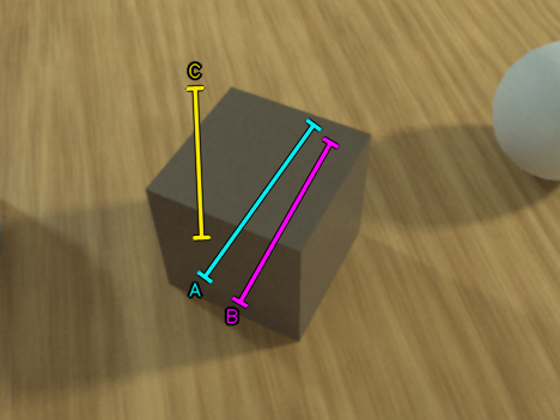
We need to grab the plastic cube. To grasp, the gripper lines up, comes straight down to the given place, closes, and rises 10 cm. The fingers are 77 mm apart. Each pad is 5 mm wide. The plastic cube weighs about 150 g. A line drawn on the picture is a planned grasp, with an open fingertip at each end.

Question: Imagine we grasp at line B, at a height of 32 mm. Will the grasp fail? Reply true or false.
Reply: false
